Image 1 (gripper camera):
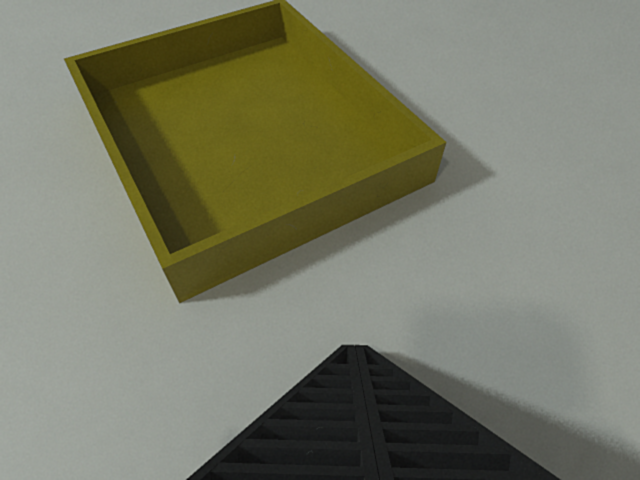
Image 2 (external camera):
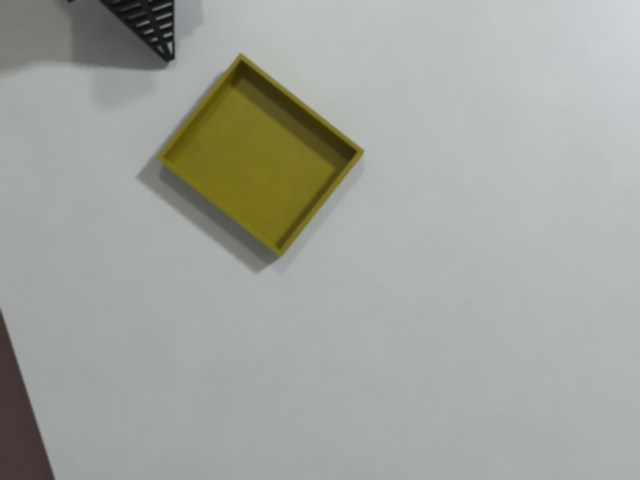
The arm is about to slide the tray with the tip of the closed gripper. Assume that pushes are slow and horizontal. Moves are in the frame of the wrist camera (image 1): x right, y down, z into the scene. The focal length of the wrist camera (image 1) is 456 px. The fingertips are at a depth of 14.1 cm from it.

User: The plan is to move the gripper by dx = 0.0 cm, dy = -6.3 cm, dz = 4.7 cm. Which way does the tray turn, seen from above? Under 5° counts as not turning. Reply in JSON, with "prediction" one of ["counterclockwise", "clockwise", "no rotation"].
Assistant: {"prediction": "counterclockwise"}
